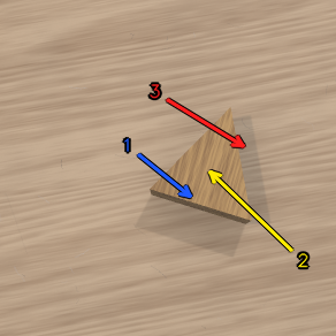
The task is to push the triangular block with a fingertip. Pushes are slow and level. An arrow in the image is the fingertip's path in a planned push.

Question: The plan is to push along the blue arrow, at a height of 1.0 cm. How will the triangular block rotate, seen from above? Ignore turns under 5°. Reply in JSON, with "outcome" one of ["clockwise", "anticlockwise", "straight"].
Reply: {"outcome": "anticlockwise"}
